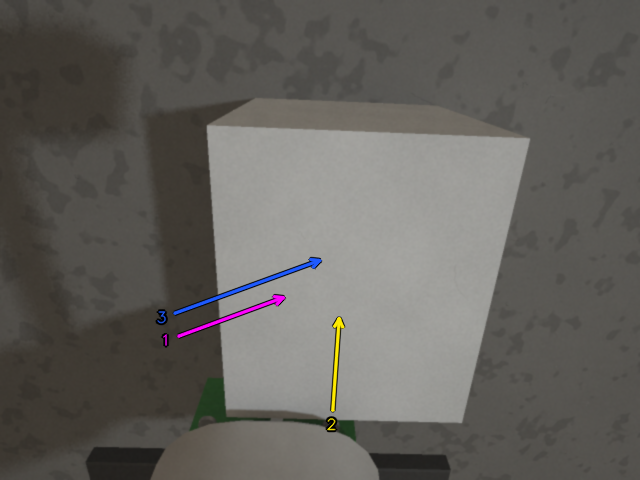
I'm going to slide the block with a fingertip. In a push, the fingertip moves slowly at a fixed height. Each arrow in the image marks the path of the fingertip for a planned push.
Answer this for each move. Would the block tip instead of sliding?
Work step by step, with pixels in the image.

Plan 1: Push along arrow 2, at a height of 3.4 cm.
Center of mass: [345, 240]
Path: [332, 410] to [339, 318]
The push is 3.4 cm up, and the edge of the base is 3.9 cm past the center of mass.
Tipping takes table friction over about 1.1, and most tables have less.
Answer: No.
